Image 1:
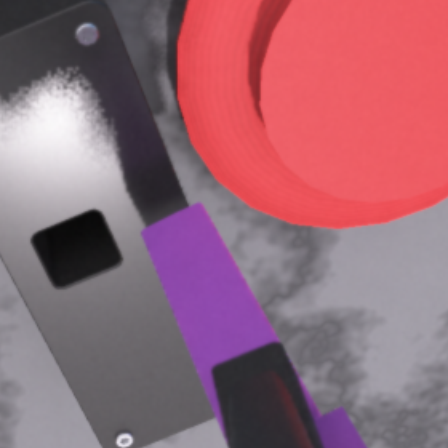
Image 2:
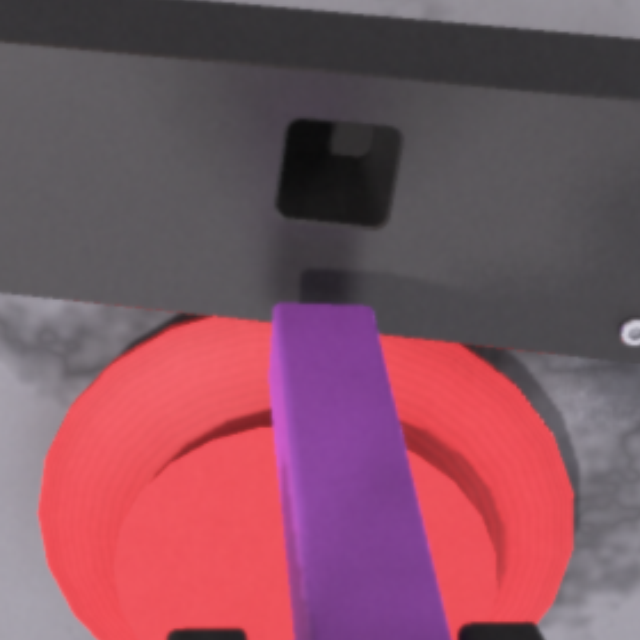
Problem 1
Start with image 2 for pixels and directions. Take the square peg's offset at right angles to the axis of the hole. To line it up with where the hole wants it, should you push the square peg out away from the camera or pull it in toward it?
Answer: Pull in

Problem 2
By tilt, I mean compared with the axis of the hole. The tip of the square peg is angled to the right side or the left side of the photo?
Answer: It is angled to the left side.

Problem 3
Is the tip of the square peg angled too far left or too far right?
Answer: Too far left

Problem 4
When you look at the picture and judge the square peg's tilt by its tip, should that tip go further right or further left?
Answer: The tip should go further right.

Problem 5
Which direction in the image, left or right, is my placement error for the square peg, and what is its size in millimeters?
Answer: Left, 5.1 mm

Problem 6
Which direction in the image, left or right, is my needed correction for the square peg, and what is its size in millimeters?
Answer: Right, 5.1 mm

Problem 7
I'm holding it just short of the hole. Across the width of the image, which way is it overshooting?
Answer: To the left.

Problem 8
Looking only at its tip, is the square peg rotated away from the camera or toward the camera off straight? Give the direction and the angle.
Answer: Toward the camera, 2°

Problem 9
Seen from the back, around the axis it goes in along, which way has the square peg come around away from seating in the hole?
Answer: Counterclockwise
